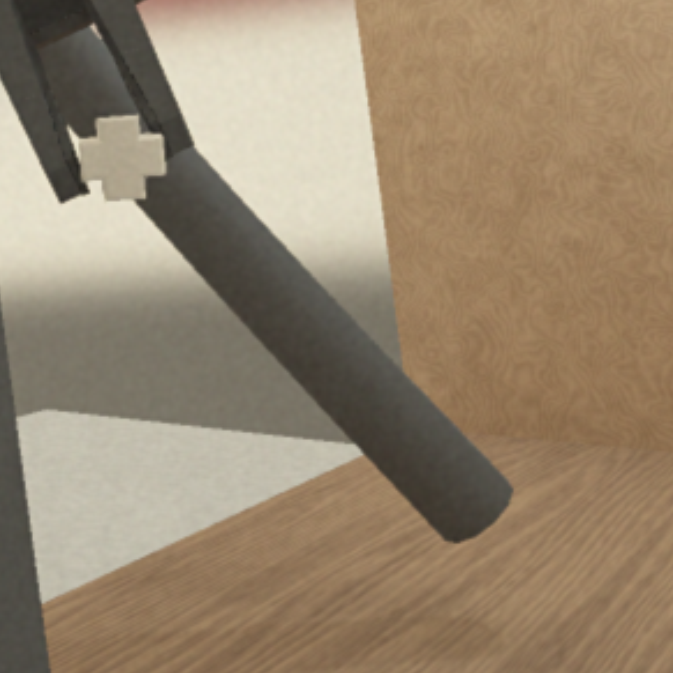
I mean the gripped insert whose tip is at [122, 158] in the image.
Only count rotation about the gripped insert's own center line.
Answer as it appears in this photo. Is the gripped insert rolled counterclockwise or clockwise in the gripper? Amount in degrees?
Clockwise, 19 degrees
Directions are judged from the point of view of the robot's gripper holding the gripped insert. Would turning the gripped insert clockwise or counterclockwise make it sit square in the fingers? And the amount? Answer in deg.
Clockwise, 19 degrees
